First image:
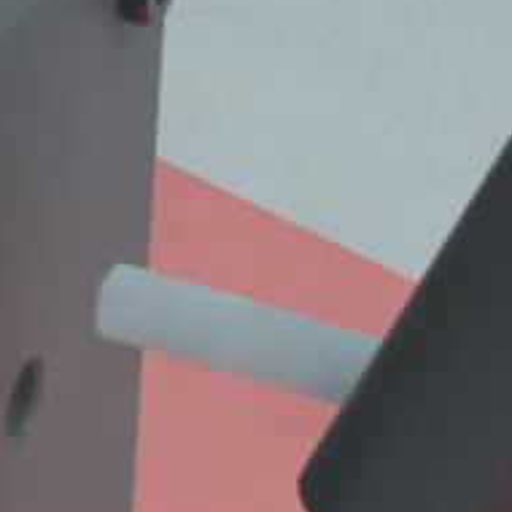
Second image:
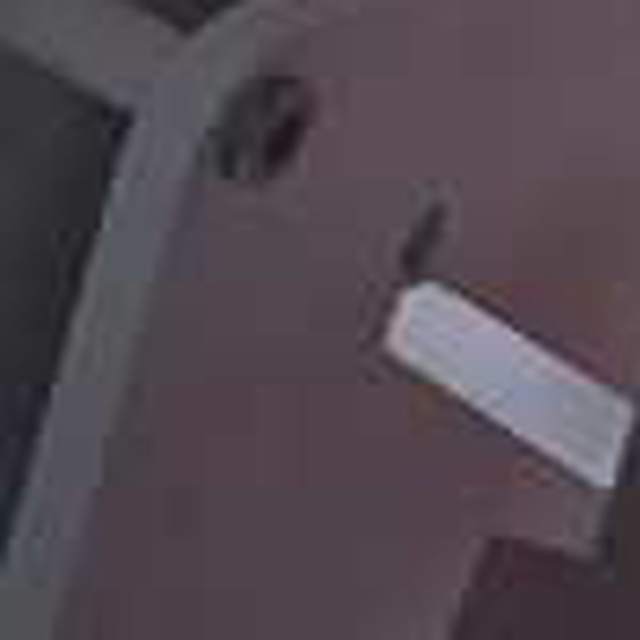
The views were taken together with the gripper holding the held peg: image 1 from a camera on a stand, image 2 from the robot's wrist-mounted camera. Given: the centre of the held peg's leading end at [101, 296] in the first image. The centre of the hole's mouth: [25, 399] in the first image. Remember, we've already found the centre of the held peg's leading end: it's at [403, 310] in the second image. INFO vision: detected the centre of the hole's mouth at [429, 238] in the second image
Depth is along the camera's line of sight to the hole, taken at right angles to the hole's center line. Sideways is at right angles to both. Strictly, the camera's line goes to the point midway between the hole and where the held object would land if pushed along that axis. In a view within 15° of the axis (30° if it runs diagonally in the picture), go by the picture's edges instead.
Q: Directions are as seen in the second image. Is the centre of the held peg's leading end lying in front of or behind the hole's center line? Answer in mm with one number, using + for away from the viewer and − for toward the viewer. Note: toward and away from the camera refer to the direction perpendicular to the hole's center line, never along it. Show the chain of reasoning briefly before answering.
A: The second image: tip at [403, 310], hole at [429, 238]
The first image: tip at [101, 296], hole at [25, 399]
Let g be the gap along the axis, d the offset away from the second image's camera, and s the offset downward in the second image
s ≈ 4.4 mm
In the second image it looks 0.7 mm out along the axis: 0.9 g + 0.44 d - 0.01 s = 0.7
In the first image it looks -7.3 mm across the axis (down is positive): 1.0 d + 0.09 s = -7.3
Solving: g = 4.6 mm, d = -7.7 mm
So: -7.7

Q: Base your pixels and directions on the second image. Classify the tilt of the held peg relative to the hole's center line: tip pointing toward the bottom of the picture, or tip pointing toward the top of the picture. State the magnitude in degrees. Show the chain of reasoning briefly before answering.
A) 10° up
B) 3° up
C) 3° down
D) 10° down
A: Tip at [403, 310]
10 mm back along its center line: [526, 388]
If it were straight, that would be at [529, 380]
The difference has a component of 8.4 px toward the bottom of the picture
At about 18.51 px/mm, that's 8.4 / 18.51 = 0.5 mm
Its back end leans asin(0.5 / 10) = 3° that way, so its tip points toward the top of the picture
So: B

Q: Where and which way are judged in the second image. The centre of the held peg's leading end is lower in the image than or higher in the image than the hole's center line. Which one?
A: Lower
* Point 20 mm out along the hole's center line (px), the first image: [324, 483]
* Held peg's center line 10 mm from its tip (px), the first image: [250, 340]
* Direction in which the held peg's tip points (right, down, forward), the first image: [-0.90, -0.27, 0.35]
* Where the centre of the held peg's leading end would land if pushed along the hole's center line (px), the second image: [347, 279]
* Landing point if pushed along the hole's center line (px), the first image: [32, 277]
